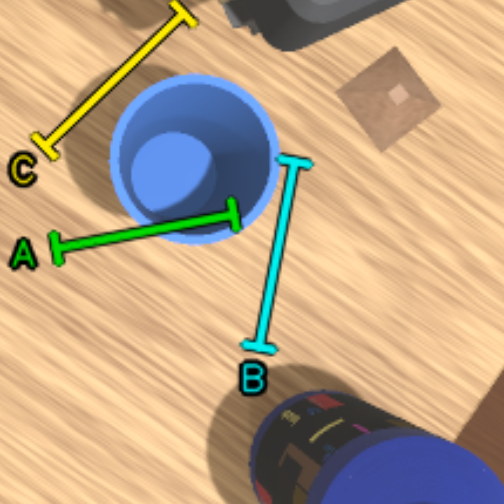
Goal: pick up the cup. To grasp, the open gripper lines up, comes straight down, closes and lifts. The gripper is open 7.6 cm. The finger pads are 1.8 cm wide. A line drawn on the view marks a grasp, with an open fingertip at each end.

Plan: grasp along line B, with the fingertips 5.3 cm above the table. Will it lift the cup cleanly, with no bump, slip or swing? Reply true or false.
false
